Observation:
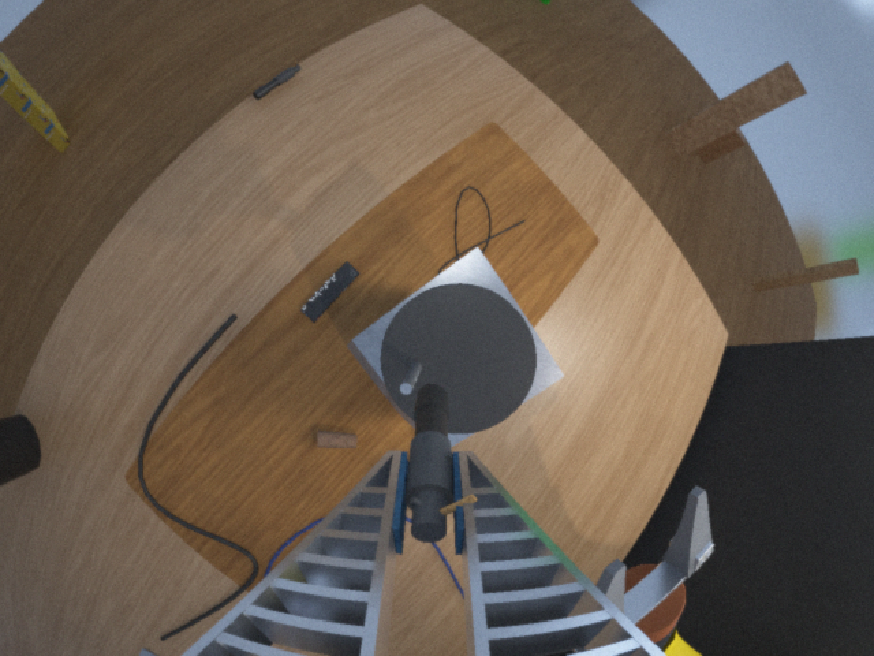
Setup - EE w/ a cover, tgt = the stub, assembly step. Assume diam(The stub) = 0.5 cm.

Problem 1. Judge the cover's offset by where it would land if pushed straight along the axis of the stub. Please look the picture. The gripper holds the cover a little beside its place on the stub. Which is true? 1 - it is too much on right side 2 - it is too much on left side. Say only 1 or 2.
1

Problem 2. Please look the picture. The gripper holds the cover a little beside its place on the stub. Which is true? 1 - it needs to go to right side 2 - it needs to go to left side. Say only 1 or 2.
2

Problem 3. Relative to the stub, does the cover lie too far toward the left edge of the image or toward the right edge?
It lies too far toward the right edge.

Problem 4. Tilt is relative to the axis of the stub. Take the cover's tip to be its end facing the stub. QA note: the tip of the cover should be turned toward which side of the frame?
Right

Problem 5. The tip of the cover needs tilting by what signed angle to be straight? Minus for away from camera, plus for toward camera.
-6°

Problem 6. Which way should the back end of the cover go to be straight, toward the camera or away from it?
Toward the camera, by 6°.
